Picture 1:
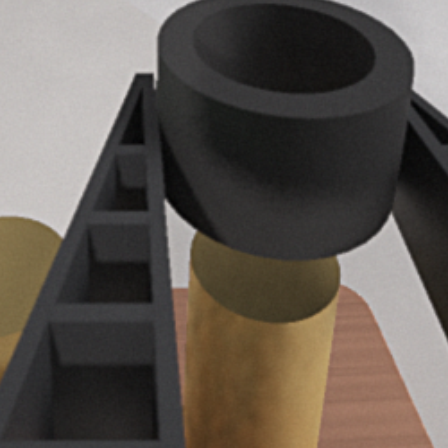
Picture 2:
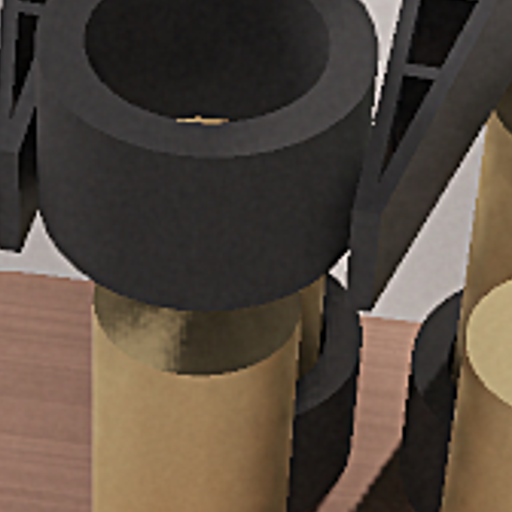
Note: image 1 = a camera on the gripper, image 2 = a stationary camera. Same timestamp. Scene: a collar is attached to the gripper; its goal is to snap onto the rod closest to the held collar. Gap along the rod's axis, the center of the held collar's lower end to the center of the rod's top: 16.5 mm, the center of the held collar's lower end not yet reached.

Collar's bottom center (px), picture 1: (270, 170)
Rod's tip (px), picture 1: (264, 258)
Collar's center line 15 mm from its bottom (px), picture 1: (278, 85)
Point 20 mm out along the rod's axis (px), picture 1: (273, 154)
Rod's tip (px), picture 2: (198, 298)
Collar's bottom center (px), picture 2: (201, 195)
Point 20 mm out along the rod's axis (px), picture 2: (203, 168)
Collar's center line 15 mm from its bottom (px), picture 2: (205, 91)
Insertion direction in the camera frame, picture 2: [-0.05, 0.74, 0.68]
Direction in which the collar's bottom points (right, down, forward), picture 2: [-0.06, 0.73, 0.68]
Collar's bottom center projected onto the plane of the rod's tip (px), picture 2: (197, 303)
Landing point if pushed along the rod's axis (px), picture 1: (262, 255)

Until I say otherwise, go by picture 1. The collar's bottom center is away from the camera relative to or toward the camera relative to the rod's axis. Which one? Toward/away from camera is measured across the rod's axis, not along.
Away

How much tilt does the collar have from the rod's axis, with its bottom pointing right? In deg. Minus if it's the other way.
0

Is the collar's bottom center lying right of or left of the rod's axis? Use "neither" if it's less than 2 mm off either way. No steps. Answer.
neither

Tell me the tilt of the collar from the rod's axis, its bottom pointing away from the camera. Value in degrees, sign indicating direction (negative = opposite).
0
